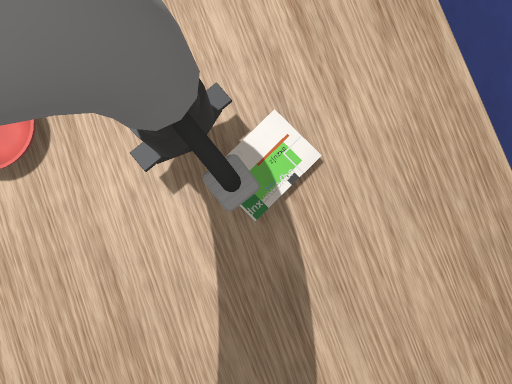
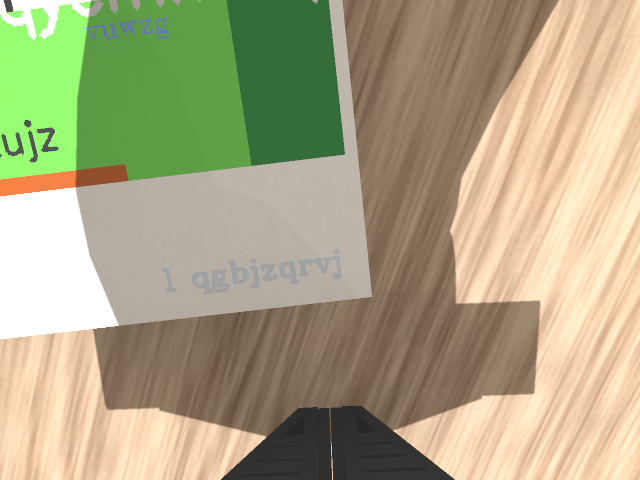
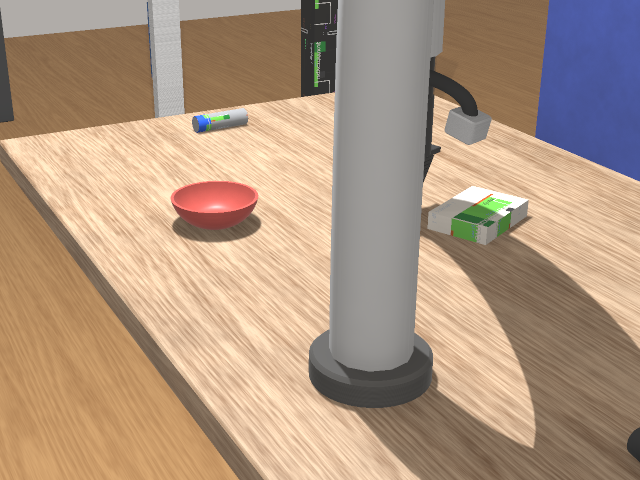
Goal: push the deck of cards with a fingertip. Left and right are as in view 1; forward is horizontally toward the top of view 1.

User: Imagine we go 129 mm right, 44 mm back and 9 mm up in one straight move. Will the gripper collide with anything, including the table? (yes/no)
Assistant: yes
